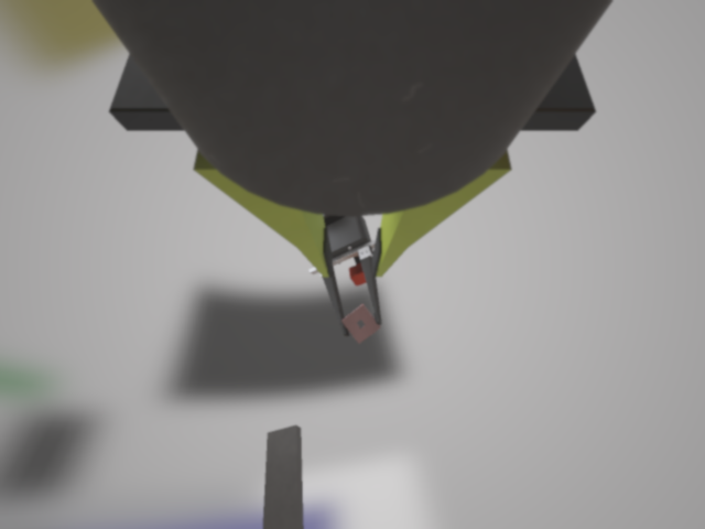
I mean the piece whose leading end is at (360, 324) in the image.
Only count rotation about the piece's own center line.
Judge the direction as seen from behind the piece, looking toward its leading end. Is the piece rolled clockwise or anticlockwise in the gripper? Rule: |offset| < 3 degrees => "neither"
Clockwise
